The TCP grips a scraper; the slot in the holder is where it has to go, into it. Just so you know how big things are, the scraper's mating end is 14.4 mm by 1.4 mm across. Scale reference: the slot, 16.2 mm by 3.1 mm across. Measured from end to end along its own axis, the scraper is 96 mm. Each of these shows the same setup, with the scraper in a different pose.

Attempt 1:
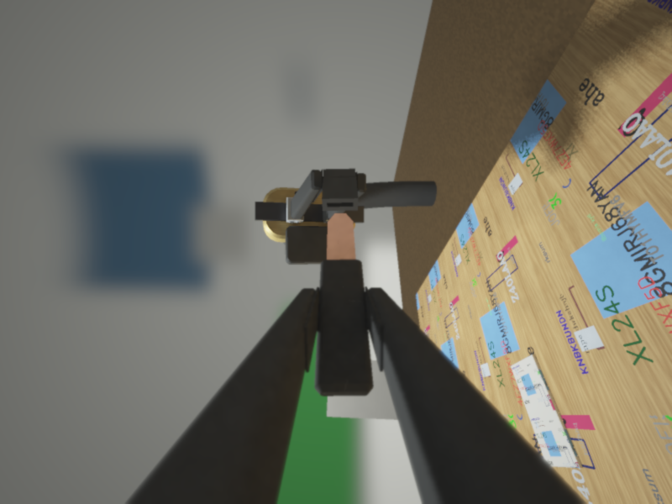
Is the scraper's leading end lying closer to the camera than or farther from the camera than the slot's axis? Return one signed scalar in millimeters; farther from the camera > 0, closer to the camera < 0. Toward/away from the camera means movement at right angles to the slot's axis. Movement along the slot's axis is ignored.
0.0
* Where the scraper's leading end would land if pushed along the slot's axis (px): (340, 204)

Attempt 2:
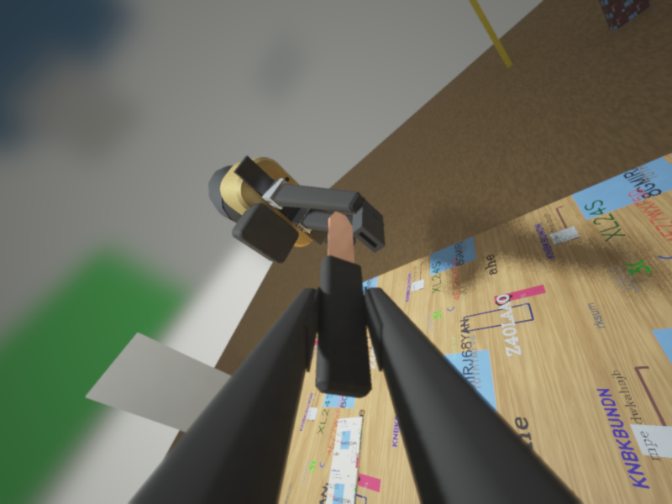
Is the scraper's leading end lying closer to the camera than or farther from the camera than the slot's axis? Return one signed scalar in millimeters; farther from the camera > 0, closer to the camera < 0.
-19.3
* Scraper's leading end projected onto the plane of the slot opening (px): (340, 213)

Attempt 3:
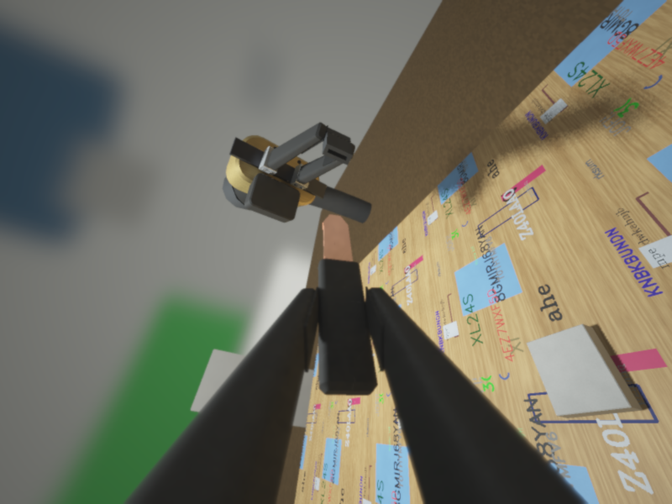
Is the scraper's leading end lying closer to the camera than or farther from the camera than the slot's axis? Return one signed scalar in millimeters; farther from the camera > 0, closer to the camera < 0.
6.1
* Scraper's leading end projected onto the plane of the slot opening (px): (334, 162)

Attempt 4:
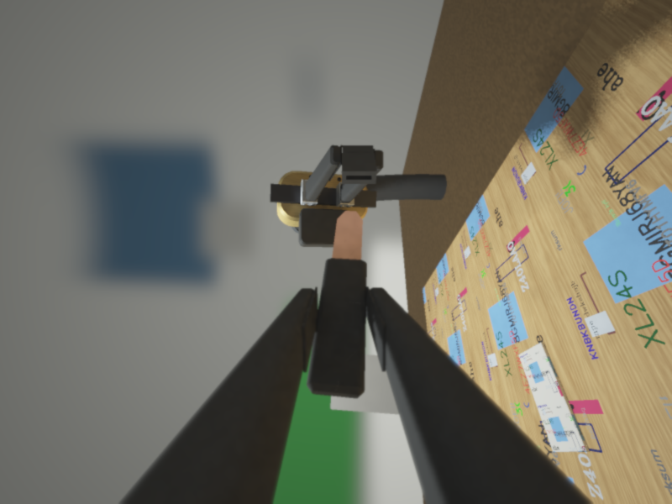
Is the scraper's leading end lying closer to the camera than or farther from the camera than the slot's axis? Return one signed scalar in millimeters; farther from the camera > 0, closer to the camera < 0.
6.0
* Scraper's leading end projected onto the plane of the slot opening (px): (350, 186)

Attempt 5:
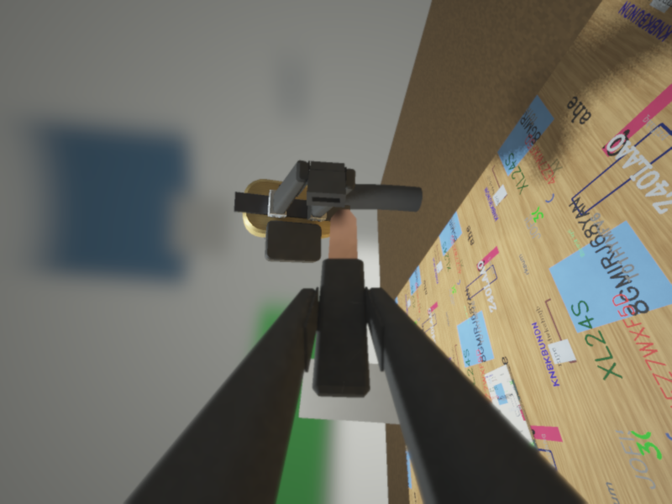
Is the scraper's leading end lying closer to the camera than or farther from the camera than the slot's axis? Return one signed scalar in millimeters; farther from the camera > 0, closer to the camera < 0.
6.1
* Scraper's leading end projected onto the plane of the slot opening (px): (343, 208)

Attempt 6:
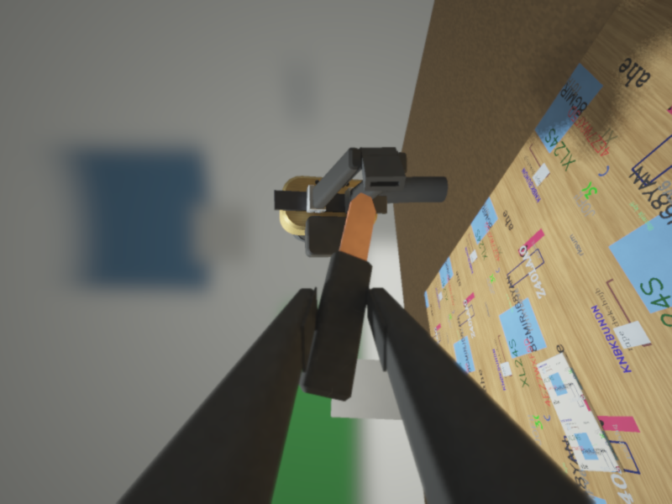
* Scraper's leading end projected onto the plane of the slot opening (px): (364, 186)

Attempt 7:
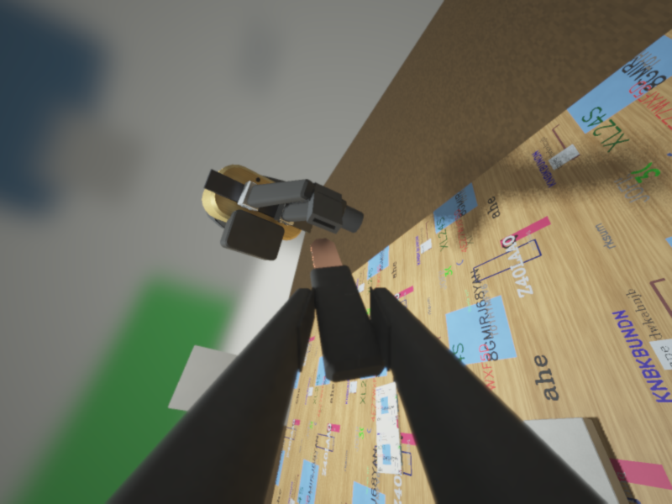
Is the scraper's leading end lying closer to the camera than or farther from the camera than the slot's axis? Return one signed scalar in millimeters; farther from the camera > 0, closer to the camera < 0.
3.5
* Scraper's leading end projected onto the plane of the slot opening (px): (321, 227)

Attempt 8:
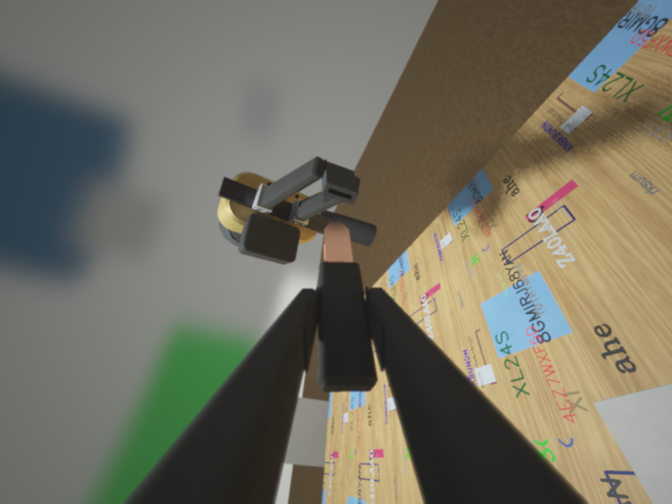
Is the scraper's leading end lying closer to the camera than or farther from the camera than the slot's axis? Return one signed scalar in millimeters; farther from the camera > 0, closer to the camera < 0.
10.0
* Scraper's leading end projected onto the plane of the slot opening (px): (334, 208)
